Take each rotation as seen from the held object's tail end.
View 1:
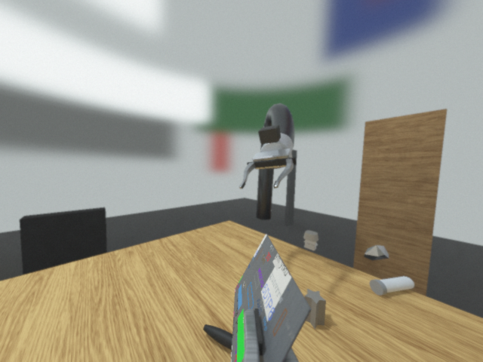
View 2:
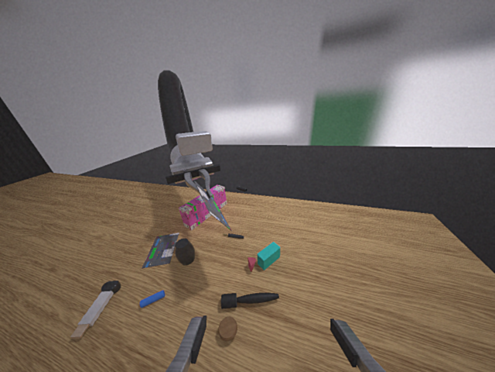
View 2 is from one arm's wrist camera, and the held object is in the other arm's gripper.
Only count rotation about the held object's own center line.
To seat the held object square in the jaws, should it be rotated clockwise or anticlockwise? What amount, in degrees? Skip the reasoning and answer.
anticlockwise, 29°
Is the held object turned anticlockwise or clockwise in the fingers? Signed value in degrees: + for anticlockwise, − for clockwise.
-29
